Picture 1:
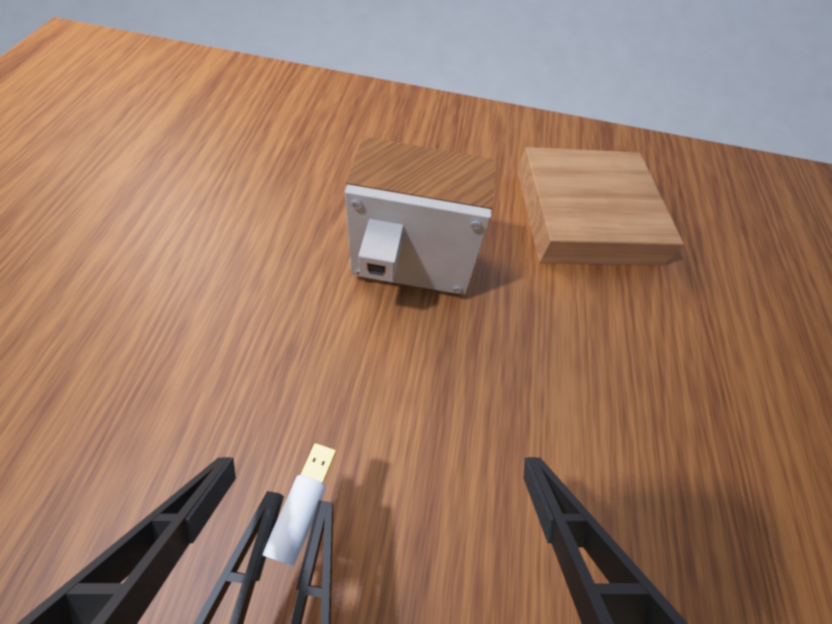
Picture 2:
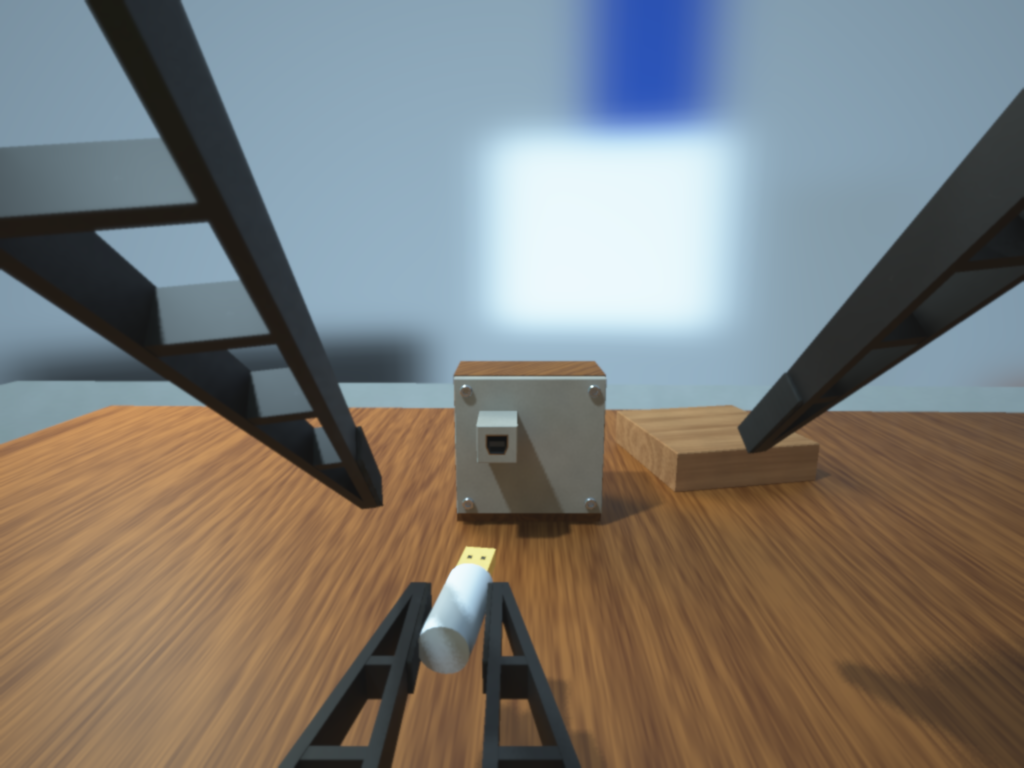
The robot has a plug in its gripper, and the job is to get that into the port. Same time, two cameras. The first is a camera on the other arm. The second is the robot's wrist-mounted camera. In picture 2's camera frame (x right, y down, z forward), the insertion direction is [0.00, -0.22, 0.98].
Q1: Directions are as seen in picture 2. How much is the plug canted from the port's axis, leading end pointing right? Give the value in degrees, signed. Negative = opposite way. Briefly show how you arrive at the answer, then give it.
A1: Leading end at (481, 560)
30 mm back along its center line: (453, 626)
If it were straight, that would be at (473, 633)
The difference has a component of 21.2 px left
At about 4.64 px/mm, that's 21.2 / 4.64 = 4.6 mm
Its rear end leans asin(4.6 / 30) = 9° that way, so its leading end points right
=> 9

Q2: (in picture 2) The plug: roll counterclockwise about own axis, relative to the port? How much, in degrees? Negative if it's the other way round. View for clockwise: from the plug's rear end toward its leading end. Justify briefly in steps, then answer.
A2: Across its leading end, its midline runs from (466, 558) to (495, 561)
Matched to the port, that would run from (466, 558) to (495, 561)
So it's rolled about 0°
=> 0

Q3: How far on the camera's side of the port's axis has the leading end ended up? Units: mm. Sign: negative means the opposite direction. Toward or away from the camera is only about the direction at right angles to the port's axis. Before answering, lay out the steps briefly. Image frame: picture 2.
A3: Picture 2: leading end at (481, 560), port at (496, 444)
Picture 1: leading end at (325, 449), port at (376, 269)
Let g be the gap along the axis, d the offset away from picture 2's camera, and s the offset to the right in picture 2
s ≈ -1.7 mm
In picture 2 it looks 30.9 mm out along the axis: 0.32 g + 0.95 d + 0.01 s = 30.9
In picture 1 it looks 70.5 mm out along the axis: 0.81 g + 0.59 d - 0.03 s = 70.5
Solving: g = 83.8 mm, d = 4.3 mm
=> -4.3

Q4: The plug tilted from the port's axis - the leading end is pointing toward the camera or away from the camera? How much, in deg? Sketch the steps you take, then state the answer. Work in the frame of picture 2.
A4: Leading end at (481, 560)
30 mm back along its center line: (453, 626)
If it were straight, that would be at (473, 633)
The difference has a component of 3.6 px toward the camera
At about 4.08 px/mm, that's 3.6 / 4.08 = 0.9 mm
Its rear end leans asin(0.9 / 30) = 2° that way, so its leading end points away from the camera
=> away, 2°

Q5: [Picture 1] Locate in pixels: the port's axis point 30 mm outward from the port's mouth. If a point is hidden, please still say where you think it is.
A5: (362, 323)

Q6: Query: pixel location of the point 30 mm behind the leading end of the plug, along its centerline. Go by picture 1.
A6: (289, 534)

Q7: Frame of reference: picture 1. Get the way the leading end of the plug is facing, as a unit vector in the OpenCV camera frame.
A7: [0.29, -0.77, 0.57]

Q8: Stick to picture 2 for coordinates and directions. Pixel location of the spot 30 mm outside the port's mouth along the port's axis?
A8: (494, 471)

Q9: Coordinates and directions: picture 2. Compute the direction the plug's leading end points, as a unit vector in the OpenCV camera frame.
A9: [0.15, -0.17, 0.97]

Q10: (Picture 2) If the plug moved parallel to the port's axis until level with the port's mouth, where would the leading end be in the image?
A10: (492, 453)

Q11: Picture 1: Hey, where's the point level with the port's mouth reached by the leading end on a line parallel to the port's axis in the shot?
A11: (372, 273)
